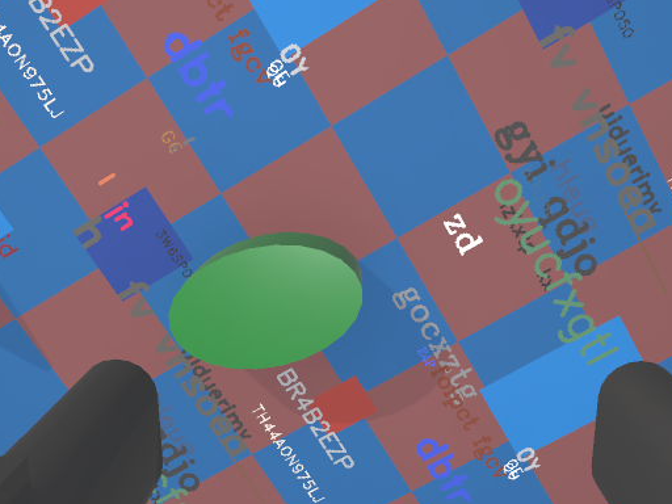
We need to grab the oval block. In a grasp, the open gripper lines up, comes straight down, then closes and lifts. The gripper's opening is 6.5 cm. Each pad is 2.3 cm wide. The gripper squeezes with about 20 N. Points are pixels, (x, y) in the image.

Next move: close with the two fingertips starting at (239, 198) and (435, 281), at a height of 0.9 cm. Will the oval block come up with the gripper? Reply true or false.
false
